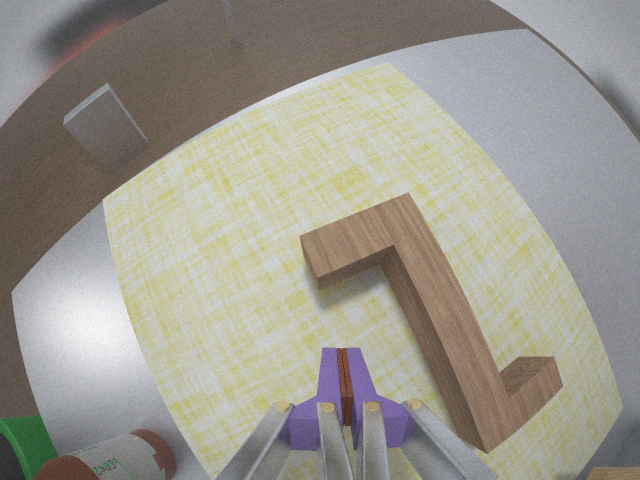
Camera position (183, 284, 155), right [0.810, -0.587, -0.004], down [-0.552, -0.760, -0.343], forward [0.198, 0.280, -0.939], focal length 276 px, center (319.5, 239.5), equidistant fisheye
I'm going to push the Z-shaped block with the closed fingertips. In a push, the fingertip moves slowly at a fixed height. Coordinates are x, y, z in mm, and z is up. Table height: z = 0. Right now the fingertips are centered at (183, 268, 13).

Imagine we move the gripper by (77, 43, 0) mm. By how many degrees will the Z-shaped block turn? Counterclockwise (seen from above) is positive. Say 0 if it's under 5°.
-22

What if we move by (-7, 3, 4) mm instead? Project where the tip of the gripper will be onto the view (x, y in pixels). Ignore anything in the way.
(325, 366)

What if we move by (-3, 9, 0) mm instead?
(325, 352)
